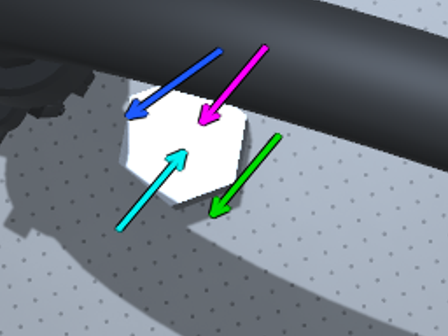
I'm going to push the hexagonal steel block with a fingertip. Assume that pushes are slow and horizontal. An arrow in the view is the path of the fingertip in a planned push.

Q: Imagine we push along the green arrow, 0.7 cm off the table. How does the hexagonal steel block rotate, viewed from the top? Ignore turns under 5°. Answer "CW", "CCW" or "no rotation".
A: CW
